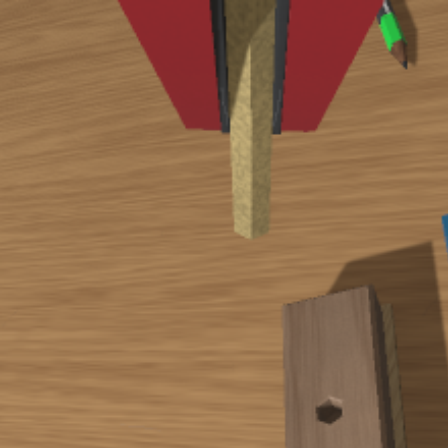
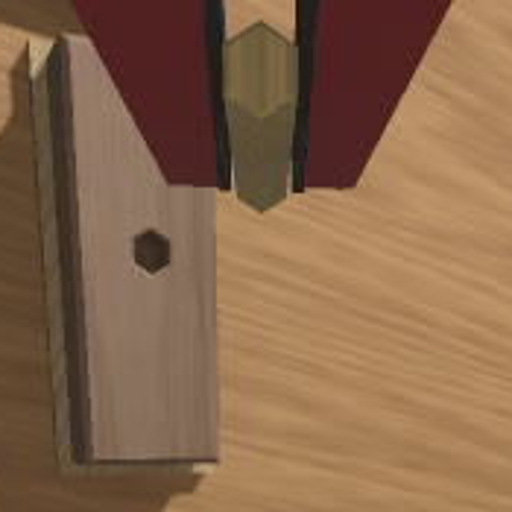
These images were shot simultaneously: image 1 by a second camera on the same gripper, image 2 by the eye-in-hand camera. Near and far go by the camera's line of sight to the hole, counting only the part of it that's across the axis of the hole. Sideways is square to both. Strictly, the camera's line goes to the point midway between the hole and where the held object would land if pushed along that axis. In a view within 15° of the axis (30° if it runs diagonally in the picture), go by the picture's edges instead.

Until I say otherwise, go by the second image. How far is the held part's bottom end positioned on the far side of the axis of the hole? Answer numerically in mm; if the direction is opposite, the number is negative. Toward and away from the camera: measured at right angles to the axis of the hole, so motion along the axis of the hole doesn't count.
-5.5
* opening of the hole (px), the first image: [329, 410]
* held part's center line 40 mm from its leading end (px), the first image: [250, 27]
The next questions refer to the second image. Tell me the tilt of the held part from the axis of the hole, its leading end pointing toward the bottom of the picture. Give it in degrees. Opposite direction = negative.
10
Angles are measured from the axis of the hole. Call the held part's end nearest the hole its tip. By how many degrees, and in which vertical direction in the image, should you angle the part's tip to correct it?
10° up
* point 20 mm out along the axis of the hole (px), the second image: [177, 239]
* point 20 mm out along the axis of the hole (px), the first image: [311, 379]
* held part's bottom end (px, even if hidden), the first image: [251, 225]
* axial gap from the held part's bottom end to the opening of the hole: 80.5 mm
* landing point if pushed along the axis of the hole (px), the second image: [126, 256]
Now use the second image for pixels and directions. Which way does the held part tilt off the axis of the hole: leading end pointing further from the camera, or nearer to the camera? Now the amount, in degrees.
further, 19°
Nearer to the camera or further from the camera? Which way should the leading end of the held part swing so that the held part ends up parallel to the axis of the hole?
nearer
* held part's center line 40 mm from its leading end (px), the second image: [260, 95]
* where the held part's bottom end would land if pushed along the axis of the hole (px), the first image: [346, 403]
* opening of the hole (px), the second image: [151, 252]
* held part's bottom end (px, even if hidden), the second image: [261, 183]
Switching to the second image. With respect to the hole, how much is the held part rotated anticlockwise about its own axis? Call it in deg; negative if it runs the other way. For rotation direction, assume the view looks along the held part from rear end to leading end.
0
